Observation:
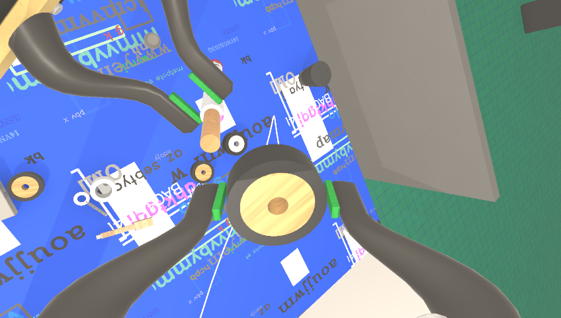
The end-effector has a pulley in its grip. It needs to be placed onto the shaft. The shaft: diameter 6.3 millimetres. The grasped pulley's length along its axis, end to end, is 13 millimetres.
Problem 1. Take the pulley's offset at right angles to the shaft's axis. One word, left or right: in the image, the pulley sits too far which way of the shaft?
right
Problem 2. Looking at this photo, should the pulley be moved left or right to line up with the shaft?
It should be moved left.
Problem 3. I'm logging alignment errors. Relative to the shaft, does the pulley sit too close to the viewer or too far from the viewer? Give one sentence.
It sits too far from the viewer.
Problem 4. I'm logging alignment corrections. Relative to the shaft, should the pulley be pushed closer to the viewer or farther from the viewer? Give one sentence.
It should be pushed closer to the viewer.
